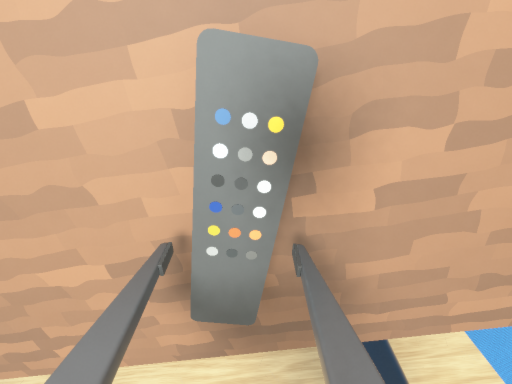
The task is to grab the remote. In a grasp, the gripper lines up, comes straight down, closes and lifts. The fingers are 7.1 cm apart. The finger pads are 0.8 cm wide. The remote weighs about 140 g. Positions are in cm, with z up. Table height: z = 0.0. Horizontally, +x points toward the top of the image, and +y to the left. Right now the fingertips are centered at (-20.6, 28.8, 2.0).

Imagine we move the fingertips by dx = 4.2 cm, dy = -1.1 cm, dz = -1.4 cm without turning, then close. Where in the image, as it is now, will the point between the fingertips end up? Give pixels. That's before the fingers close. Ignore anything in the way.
(251, 173)

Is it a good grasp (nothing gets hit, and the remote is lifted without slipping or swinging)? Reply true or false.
true

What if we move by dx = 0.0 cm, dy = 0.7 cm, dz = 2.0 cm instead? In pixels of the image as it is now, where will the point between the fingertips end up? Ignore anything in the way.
(216, 274)

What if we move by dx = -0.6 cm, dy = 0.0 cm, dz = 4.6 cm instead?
(225, 331)

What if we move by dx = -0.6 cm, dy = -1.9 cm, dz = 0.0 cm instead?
(264, 254)
